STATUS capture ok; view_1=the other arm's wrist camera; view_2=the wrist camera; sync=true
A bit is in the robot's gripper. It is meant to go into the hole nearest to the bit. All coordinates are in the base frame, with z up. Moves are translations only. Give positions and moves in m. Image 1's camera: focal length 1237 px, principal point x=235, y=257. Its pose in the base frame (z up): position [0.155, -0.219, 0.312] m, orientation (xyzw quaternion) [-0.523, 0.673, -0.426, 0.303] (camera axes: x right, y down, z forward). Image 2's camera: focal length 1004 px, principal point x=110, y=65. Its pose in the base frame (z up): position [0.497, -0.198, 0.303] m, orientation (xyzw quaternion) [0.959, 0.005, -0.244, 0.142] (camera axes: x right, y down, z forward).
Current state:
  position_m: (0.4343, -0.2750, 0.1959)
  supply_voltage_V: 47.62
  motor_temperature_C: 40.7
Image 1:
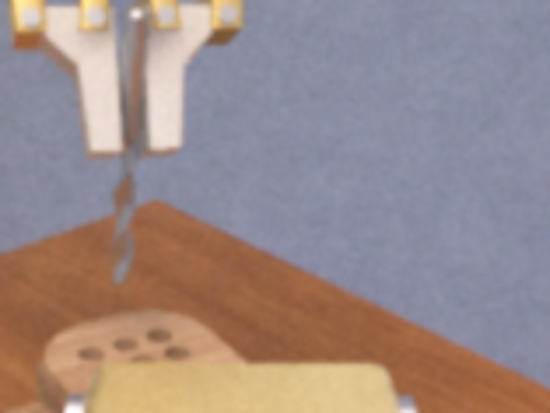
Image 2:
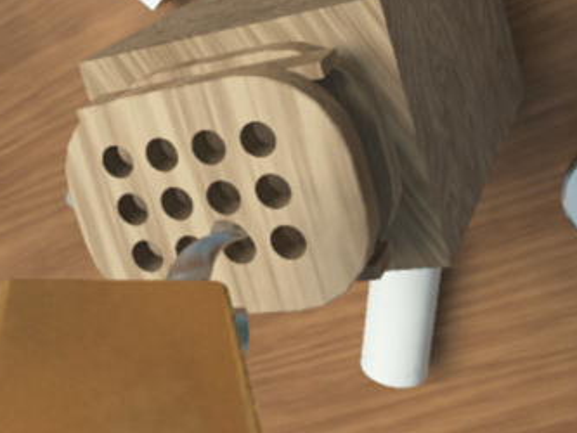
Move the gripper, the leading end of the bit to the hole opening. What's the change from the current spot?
(0.0002, -0.0017, -0.0208)
